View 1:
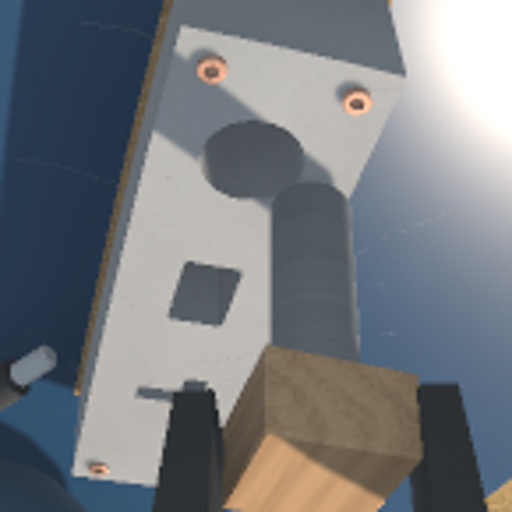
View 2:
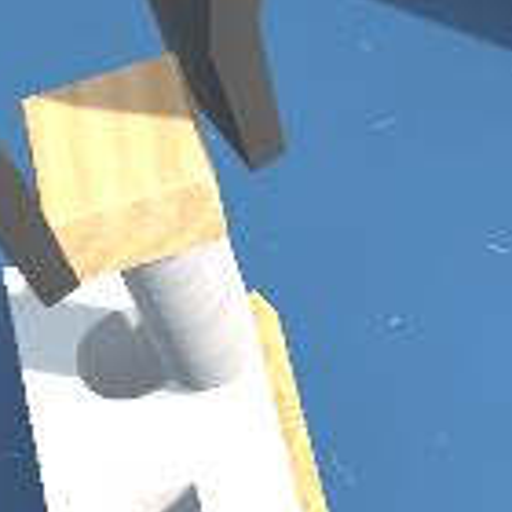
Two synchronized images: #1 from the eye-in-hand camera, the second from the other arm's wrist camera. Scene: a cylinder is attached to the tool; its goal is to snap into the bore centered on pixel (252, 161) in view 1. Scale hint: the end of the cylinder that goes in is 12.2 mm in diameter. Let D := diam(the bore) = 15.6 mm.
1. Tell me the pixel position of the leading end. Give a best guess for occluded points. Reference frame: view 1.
(310, 211)

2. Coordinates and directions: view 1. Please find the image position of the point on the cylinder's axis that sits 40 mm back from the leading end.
(316, 435)

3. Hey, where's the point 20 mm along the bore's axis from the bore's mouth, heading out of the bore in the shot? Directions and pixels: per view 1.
(254, 259)

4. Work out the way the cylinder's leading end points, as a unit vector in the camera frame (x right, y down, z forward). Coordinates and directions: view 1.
[0.01, -0.81, 0.59]

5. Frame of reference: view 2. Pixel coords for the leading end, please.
(207, 352)

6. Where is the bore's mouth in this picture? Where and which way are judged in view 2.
(130, 353)

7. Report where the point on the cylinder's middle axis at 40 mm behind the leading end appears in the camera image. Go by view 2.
(126, 173)

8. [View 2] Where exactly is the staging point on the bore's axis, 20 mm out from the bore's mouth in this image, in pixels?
(92, 266)

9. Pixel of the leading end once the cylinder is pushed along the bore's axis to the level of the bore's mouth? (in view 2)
(211, 362)

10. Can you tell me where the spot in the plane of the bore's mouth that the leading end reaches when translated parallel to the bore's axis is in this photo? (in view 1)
(309, 200)

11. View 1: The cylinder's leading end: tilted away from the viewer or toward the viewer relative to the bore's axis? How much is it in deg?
toward, 1°

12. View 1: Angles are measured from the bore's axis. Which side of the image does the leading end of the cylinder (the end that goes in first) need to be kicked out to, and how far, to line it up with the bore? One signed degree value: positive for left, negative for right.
2°

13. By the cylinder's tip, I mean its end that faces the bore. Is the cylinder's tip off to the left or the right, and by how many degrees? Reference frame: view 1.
The right, 2°

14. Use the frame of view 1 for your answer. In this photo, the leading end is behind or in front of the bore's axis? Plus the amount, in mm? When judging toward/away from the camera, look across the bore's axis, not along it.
behind, 8.6 mm

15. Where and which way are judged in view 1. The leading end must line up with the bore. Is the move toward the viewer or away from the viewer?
toward

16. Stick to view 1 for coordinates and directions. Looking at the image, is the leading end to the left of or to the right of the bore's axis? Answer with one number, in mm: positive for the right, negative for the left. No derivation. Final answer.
8.3

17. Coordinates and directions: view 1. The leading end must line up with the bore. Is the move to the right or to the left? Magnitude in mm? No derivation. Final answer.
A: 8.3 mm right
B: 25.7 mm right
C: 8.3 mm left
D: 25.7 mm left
C

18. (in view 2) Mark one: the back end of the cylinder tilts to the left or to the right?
left
